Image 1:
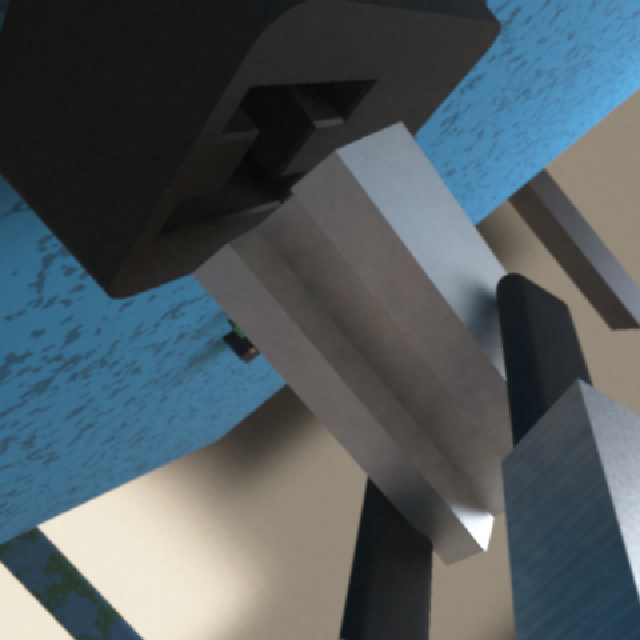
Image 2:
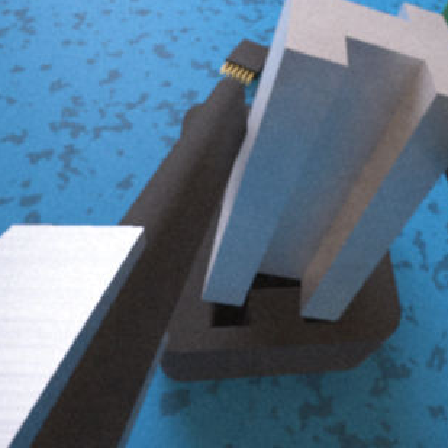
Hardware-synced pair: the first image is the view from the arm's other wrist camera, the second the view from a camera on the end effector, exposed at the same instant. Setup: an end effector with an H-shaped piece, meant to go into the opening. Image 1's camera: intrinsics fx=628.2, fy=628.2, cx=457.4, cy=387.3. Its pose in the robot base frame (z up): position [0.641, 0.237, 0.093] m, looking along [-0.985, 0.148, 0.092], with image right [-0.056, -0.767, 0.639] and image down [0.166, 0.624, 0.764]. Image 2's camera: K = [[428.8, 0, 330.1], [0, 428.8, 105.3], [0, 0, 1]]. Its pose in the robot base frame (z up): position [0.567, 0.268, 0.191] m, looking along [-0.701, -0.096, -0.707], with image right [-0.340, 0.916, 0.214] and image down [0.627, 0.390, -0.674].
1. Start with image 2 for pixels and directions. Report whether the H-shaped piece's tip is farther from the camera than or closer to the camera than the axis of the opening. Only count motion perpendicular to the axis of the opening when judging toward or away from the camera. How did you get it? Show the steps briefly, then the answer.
Image 2: tip at (276, 250), opening at (277, 261)
Image 1: tip at (303, 192), opening at (269, 158)
Let g be the gap along the axis, d the offset away from image 2's camera, and s the offset to the right in image 2
s ≈ -1.3 mm
In image 2 it looks 3.3 mm out along the axis: 0.41 g + 0.91 d + 0.01 s = 3.3
In image 1 it looks 9.4 mm out along the axis: 0.94 g + 0.33 d + 0.1 s = 9.4
Solving: g = 10.5 mm, d = -1.1 mm
So: closer

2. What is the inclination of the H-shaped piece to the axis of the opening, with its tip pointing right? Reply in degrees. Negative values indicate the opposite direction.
-6

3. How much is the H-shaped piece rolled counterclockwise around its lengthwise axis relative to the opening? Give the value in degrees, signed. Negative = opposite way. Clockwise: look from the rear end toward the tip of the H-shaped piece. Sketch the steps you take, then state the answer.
Across its tip, its midline runs from (215, 238) to (334, 261)
Matched to the opening, that would run from (214, 246) to (333, 254)
So it's rolled about 8° clockwise
So: -8

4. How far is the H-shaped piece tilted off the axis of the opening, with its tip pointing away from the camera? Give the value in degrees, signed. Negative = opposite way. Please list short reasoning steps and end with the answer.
If it were straight, the H-shaped piece would be seen about 25° from end-on
It's seen about 36° from end-on
Its rear end leans 36 - 25 = 11° farther from the camera, so its tip points closer to the camera
So: -11
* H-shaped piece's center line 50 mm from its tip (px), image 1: (440, 369)
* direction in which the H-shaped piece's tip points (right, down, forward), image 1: [-0.58, -0.76, -0.29]
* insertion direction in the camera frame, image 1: [-0.64, -0.76, -0.09]
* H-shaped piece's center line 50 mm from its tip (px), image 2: (325, 146)
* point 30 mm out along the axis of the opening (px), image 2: (289, 220)
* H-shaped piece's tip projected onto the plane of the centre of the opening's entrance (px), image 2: (273, 263)
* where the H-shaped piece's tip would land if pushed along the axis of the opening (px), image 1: (270, 154)
